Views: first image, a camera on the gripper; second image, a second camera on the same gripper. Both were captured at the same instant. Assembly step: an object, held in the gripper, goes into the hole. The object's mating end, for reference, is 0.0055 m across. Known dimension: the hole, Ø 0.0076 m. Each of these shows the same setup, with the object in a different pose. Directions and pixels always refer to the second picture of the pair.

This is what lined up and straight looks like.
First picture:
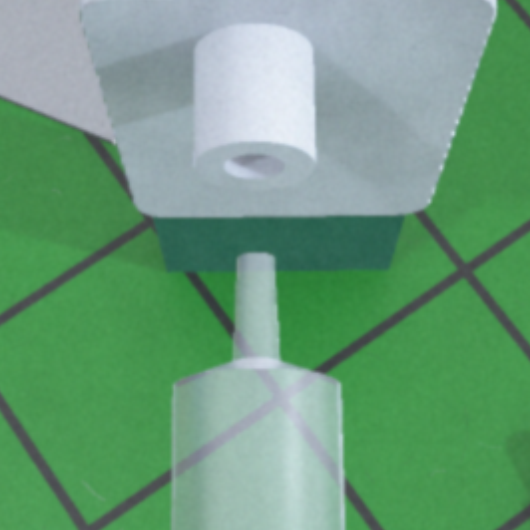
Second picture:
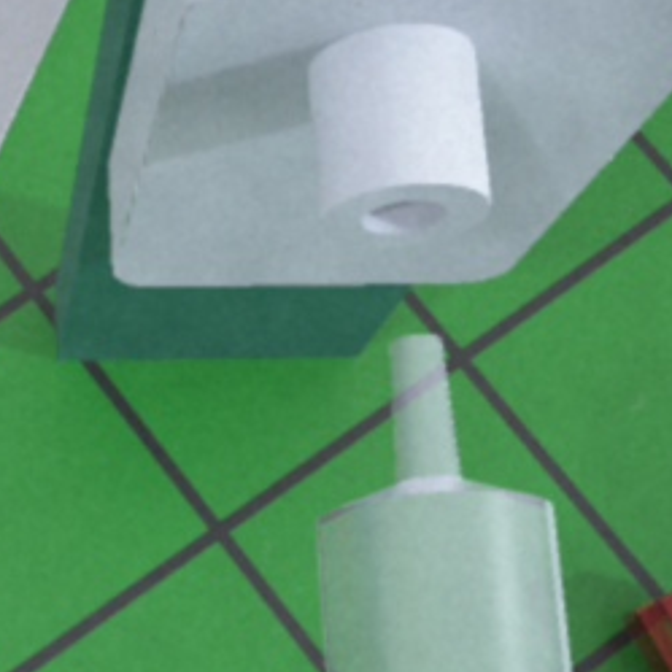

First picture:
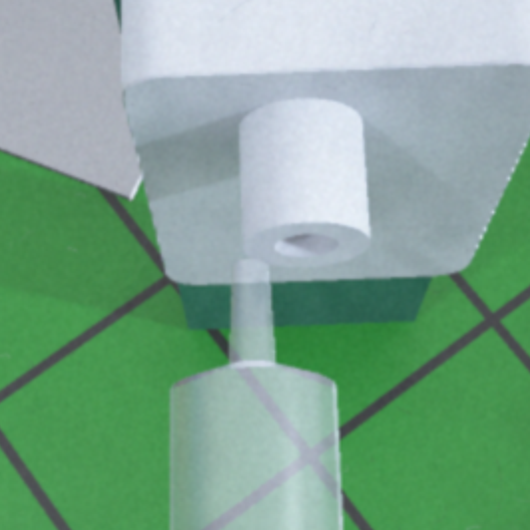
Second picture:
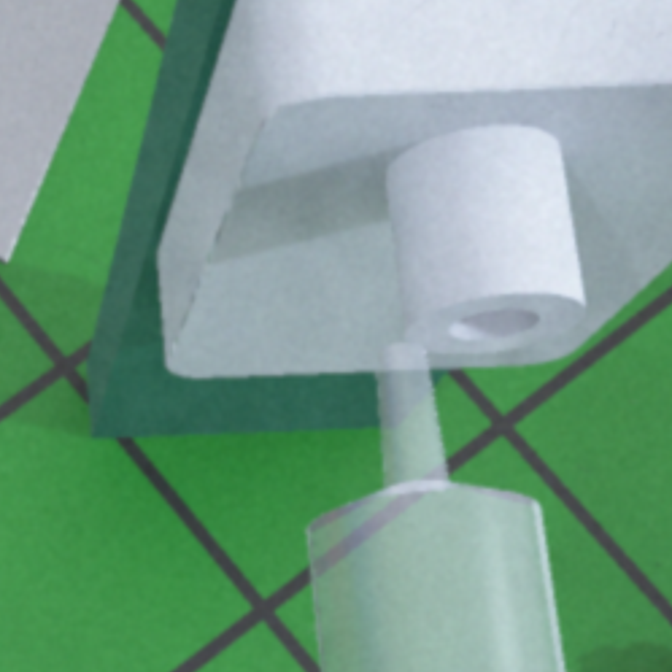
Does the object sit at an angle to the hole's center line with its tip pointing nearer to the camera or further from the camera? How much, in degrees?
Further, 2°
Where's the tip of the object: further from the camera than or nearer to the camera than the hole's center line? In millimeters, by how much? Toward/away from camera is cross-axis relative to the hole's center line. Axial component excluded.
Further, 3 mm
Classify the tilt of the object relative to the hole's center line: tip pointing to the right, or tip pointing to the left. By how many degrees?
0°
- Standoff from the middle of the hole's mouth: 0 mm
